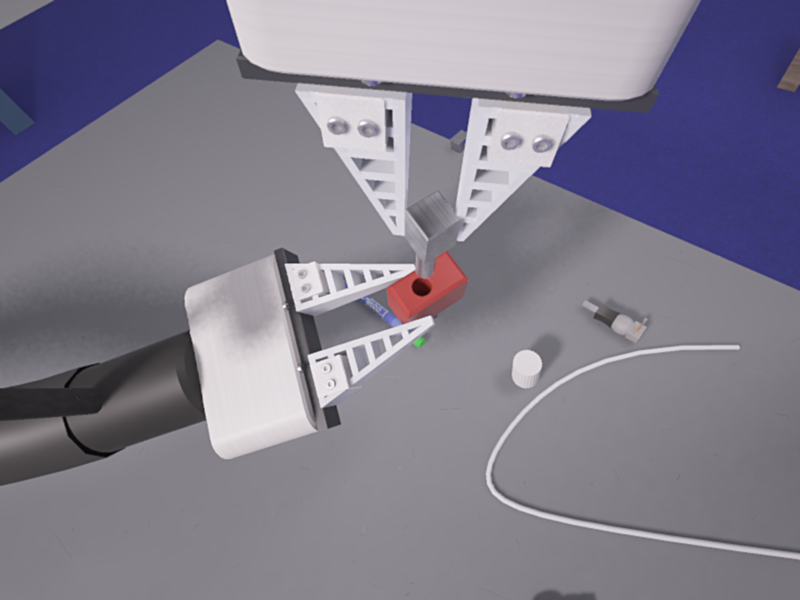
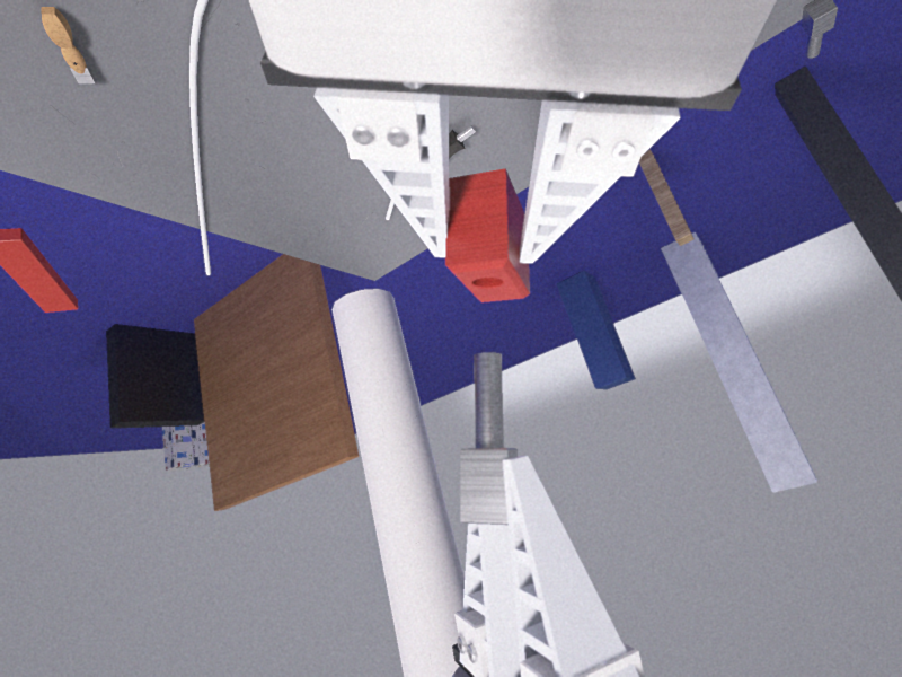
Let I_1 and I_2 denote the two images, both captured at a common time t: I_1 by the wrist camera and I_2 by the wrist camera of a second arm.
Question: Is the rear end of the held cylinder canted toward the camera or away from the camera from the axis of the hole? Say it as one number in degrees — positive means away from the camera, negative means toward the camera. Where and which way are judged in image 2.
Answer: +1

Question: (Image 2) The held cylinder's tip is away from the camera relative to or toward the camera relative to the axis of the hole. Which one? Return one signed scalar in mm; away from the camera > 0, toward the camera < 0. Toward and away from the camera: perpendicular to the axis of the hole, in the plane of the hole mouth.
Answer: +0.6

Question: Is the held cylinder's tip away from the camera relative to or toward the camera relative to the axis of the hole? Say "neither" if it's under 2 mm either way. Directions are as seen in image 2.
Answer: neither

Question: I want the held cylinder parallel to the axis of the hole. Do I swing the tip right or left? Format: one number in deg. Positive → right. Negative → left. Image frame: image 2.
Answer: 0
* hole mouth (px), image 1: [421, 286]
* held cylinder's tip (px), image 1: [425, 269]
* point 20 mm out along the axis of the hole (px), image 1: [423, 271]
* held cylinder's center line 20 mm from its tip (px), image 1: [427, 250]
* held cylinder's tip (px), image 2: [487, 354]
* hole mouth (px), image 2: [487, 283]
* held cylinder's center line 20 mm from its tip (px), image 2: [489, 418]
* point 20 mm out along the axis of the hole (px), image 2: [488, 342]
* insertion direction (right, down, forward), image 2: [0.00, -0.97, 0.25]
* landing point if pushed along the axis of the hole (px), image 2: [486, 283]
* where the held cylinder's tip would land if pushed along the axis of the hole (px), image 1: [423, 286]
